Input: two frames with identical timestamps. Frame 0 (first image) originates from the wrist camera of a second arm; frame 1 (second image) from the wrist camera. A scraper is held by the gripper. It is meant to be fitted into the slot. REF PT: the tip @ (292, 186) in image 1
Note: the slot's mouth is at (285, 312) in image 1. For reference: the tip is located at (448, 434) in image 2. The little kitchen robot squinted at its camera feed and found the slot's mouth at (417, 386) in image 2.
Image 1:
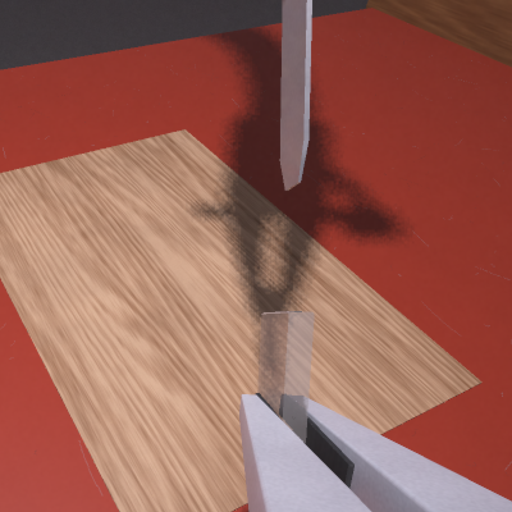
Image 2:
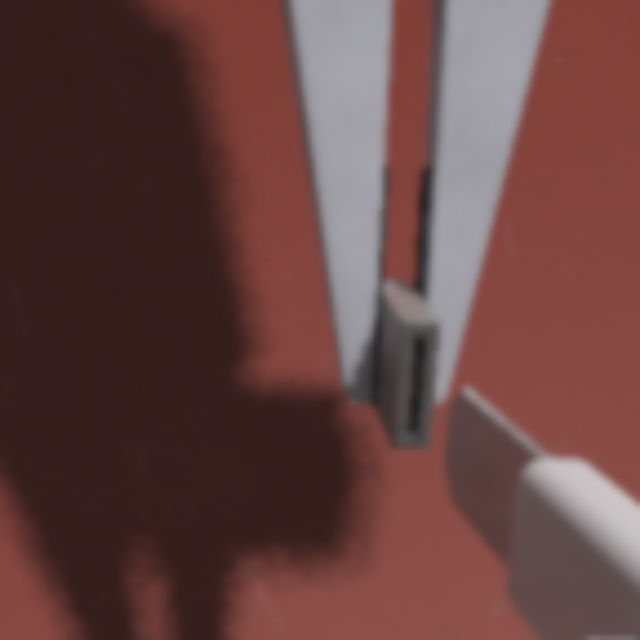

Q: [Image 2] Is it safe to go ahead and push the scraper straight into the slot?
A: No. Tilt the scraper's back end 3 degrees left, pivoting on its tip. Then slide it straight in.
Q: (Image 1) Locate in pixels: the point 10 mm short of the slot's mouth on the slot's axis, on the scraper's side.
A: (288, 270)
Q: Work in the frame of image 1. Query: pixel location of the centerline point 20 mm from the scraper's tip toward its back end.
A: (294, 96)
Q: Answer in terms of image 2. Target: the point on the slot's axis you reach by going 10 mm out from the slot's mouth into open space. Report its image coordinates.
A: (426, 401)
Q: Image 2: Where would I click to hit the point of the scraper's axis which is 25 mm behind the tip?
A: (491, 478)
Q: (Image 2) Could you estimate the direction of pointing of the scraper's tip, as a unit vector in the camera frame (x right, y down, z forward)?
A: [-0.07, -0.31, 0.95]
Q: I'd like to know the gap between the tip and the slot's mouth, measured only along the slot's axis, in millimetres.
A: 29.7
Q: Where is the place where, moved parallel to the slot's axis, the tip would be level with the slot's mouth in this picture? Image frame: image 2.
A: (418, 386)
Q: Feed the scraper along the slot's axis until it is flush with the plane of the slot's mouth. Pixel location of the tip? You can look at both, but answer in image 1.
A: (285, 312)
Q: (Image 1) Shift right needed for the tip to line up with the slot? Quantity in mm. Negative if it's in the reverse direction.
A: 0.2
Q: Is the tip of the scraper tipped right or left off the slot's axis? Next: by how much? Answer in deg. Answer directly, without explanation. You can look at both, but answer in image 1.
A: 2 degrees right
